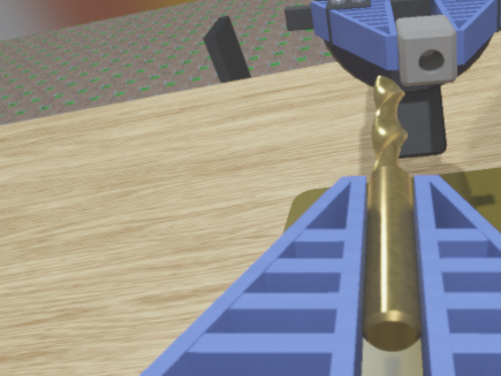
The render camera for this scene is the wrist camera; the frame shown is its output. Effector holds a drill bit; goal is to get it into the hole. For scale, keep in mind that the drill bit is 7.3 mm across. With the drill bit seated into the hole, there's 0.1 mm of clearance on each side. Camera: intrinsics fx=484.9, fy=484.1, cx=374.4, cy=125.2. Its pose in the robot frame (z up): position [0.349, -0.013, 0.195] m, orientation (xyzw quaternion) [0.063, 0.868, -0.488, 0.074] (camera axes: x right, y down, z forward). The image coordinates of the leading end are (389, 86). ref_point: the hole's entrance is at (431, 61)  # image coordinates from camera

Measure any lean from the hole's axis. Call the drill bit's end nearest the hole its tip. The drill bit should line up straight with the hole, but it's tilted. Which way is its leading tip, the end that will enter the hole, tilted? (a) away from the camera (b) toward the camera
b

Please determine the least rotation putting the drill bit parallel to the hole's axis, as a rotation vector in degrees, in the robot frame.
[4, 0, 3]

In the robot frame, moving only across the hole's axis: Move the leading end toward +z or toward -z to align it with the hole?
-z

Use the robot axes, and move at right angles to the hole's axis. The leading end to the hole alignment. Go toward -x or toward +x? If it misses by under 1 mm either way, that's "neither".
-x

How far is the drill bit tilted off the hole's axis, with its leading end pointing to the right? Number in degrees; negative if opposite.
3.4

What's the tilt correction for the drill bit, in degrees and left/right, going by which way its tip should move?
3.4° left

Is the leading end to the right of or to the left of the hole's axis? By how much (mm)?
12.3 mm left

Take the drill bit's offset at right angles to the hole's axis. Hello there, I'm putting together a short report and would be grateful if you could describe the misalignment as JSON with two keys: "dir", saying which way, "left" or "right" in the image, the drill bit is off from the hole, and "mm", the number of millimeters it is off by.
{"dir": "left", "mm": 12.3}

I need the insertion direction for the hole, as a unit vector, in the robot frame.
[0.00, -1.00, -0.09]

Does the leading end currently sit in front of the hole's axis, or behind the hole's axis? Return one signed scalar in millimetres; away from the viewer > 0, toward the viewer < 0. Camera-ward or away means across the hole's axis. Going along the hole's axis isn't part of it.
-6.4

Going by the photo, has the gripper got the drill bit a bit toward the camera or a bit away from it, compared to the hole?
A bit toward the camera, 6.4 mm.
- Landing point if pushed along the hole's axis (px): (384, 52)
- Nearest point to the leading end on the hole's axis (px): (444, 96)
